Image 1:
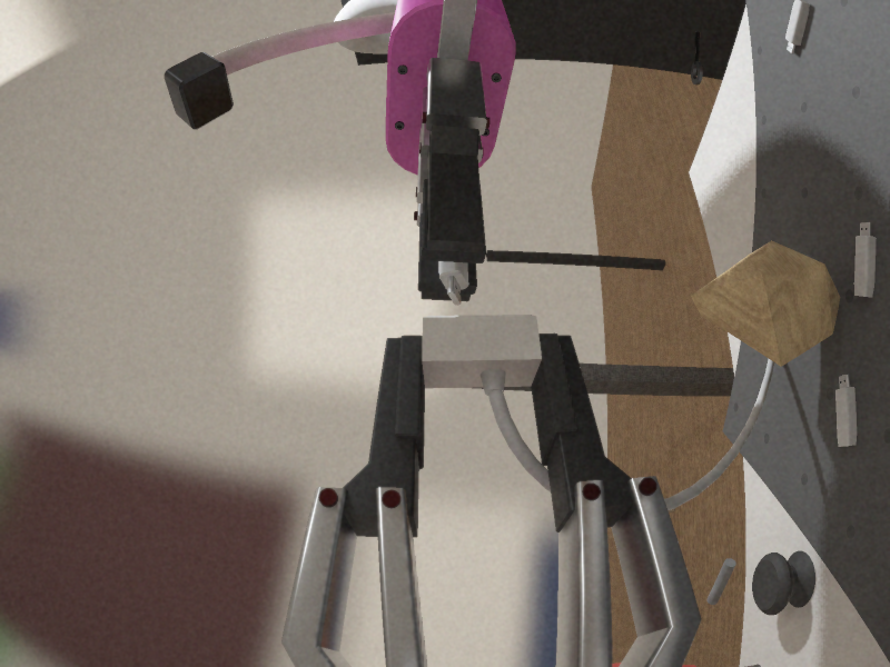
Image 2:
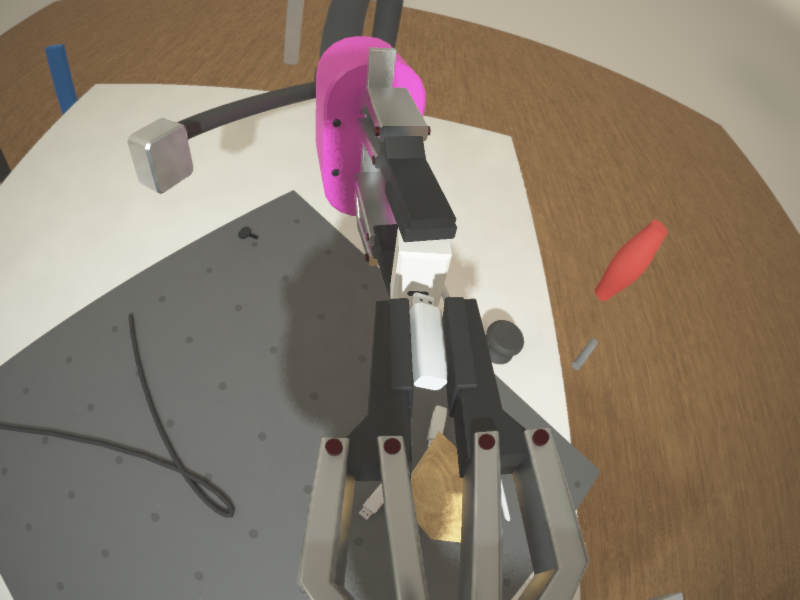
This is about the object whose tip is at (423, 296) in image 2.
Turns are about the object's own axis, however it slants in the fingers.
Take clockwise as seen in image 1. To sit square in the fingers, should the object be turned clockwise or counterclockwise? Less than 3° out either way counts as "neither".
Clockwise
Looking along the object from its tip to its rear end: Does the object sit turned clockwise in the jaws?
No
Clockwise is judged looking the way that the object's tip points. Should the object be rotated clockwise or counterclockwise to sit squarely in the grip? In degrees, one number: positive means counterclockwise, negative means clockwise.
25
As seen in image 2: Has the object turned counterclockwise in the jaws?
No
